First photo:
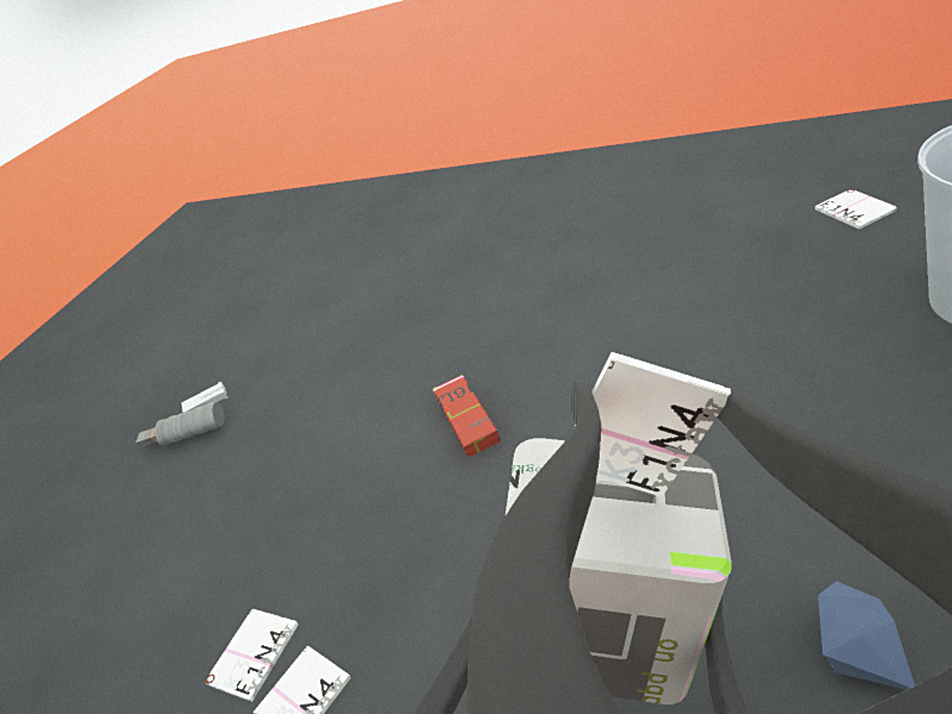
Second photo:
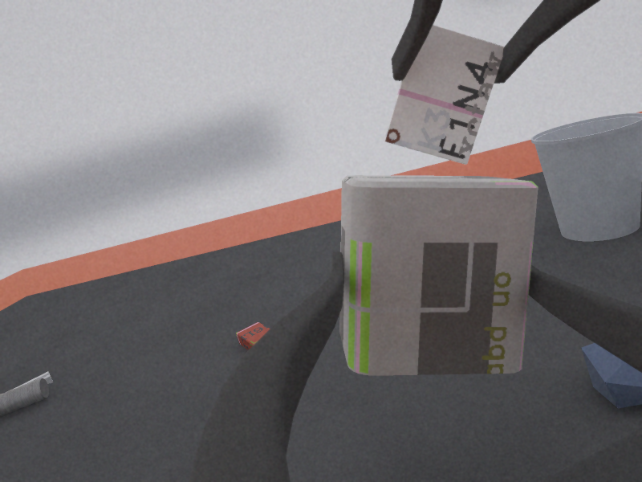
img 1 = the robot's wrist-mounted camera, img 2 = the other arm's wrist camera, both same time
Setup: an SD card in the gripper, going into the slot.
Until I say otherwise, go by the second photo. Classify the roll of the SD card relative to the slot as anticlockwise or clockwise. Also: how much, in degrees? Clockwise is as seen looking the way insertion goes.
0.4 degrees clockwise
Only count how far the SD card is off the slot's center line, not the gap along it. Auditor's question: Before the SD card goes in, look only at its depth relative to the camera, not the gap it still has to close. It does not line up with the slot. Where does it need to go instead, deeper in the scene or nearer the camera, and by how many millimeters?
Deeper in the scene, 2.5 mm
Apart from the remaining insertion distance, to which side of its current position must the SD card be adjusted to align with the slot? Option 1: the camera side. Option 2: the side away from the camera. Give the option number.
2
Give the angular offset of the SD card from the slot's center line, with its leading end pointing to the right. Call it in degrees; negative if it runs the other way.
-14.7
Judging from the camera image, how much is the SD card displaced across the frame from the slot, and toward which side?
2.5 mm toward the right
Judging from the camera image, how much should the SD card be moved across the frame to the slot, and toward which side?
2.5 mm toward the left
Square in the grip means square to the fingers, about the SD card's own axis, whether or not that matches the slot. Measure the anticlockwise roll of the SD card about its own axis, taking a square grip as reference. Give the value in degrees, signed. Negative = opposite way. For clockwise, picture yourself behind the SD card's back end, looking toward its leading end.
-6.4
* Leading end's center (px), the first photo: [609, 478]
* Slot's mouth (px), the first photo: [598, 488]
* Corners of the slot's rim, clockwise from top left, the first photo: [541, 475], [655, 488], [656, 502], [540, 489]
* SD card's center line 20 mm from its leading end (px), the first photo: [646, 416]
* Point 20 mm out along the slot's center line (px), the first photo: [608, 423]
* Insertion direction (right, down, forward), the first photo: [0.00, 0.80, 0.60]
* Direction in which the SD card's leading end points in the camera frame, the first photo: [-0.25, 0.73, 0.63]
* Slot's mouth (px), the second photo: [415, 177]
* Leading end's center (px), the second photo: [425, 153]
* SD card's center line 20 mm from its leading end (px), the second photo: [448, 80]
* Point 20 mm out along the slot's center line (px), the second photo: [418, 105]
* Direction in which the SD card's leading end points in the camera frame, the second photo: [-0.26, 0.95, 0.19]
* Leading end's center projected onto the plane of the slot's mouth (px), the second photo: [424, 178]
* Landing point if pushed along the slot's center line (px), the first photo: [605, 499]
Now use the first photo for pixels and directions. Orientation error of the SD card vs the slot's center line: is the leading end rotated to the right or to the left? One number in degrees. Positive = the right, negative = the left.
-14.8
